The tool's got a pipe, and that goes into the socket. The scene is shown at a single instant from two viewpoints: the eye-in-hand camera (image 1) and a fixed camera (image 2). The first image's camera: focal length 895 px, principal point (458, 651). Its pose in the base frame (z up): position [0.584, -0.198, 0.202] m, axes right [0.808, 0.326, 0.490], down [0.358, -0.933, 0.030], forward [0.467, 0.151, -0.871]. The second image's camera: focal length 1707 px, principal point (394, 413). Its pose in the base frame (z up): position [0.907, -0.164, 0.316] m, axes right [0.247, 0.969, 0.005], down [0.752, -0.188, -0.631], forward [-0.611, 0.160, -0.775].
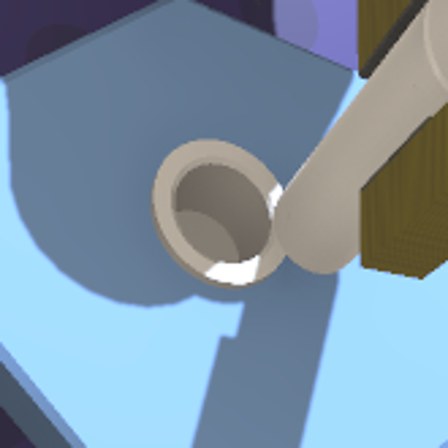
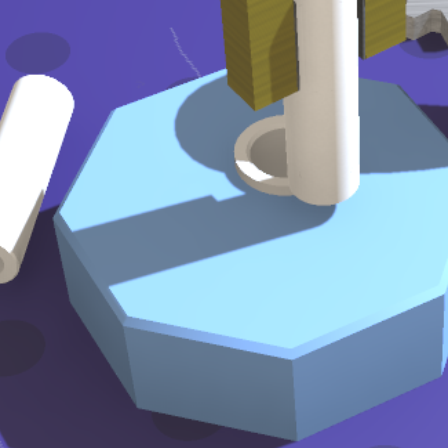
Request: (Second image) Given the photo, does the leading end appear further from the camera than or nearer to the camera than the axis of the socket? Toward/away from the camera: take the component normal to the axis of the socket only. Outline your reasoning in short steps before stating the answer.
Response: The second image: leading end at (323, 180), socket at (286, 149)
The first image: leading end at (316, 228), socket at (225, 212)
Let g be the gap along the axis, d the offset away from the second image's camera, and s the offset to the right in the second image
s ≈ 8.6 mm
In the second image it looks -7.6 mm out along the axis: 0.74 g + 0.67 d - 0.01 s = -7.6
In the first image it looks 14.6 mm across the axis (right is positive): -1.0 d + 0.03 s = 14.6
Solving: g = 2.8 mm, d = -14.3 mm
Answer: nearer
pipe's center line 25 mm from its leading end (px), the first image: (368, 171)
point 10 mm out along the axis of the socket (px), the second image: (284, 118)
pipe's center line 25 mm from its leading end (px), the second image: (320, 98)
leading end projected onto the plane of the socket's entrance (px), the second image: (324, 189)
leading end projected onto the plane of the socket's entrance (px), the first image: (311, 233)
